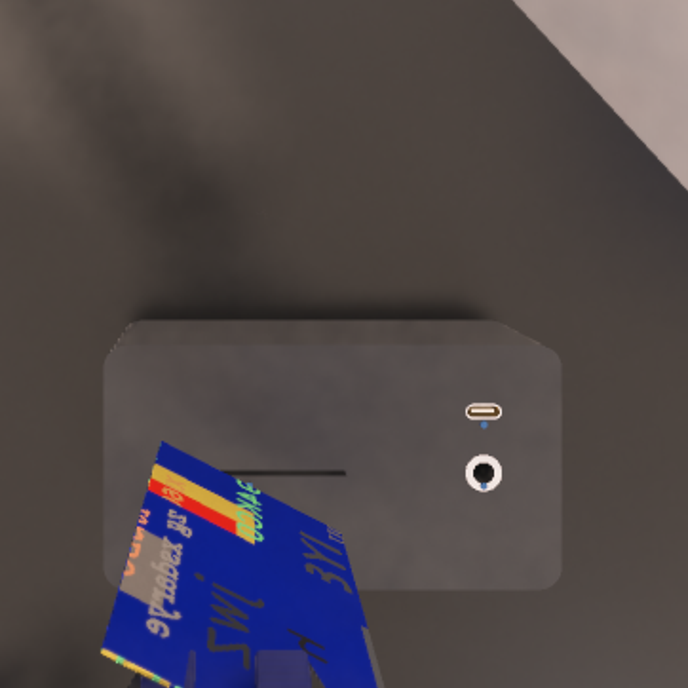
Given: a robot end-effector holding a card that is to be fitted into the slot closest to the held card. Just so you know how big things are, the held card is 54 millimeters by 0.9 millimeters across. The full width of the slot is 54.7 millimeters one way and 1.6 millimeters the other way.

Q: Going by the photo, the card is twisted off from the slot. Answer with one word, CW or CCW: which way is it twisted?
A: CW
